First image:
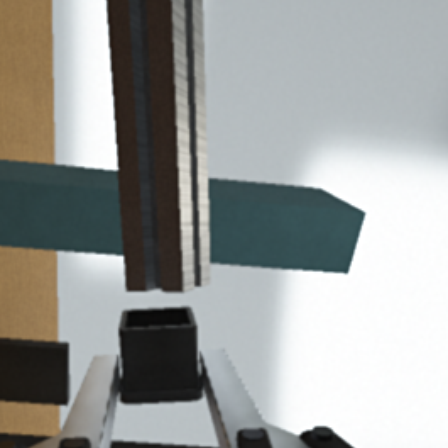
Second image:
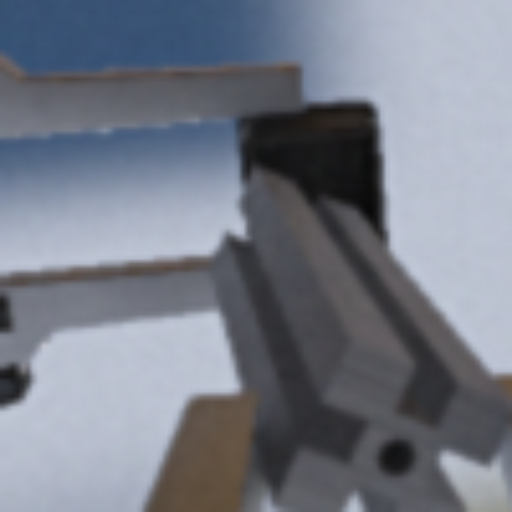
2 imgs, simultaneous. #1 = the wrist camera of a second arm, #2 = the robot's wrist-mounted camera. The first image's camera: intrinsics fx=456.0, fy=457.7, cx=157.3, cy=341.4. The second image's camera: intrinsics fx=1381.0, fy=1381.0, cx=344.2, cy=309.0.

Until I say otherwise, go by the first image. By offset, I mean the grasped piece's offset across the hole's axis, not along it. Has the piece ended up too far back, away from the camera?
No
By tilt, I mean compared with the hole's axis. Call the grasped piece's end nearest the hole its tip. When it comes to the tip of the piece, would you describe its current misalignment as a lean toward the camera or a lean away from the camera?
Toward
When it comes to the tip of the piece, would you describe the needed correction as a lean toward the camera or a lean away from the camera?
Away
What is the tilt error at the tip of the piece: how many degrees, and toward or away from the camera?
6° toward the camera
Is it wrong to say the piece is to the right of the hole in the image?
No
